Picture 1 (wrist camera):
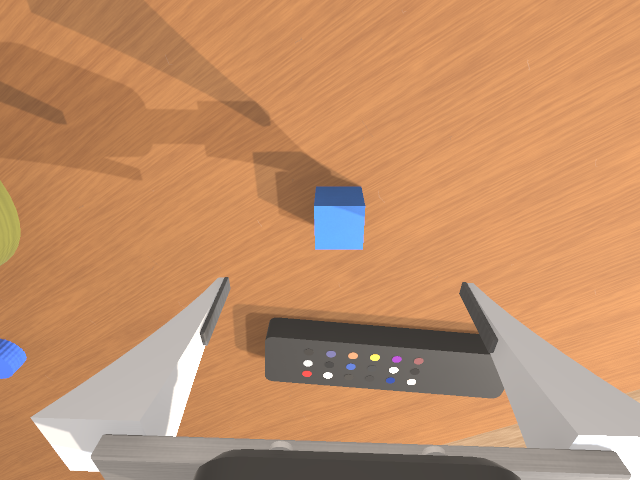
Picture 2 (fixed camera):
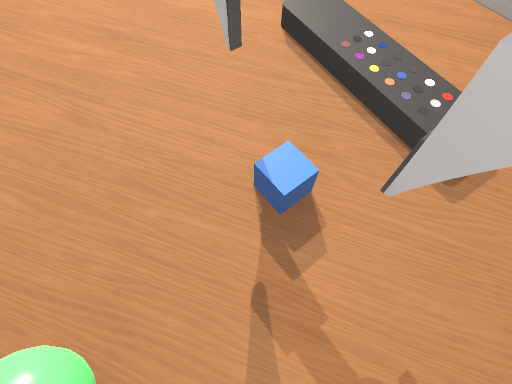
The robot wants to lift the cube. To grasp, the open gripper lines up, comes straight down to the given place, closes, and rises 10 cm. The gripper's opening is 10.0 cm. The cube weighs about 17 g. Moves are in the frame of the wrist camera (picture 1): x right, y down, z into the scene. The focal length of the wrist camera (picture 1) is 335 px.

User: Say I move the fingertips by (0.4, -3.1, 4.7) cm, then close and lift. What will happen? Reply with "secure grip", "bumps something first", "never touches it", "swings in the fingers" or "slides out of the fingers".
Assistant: secure grip

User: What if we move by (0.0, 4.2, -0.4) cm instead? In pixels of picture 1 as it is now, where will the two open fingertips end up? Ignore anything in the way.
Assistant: (227, 382) and (463, 389)

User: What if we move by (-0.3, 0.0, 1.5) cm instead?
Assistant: (232, 278) and (441, 283)

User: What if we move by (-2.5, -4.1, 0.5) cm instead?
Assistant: (176, 191) and (398, 194)

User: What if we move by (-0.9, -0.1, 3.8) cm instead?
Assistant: (231, 271) and (414, 275)
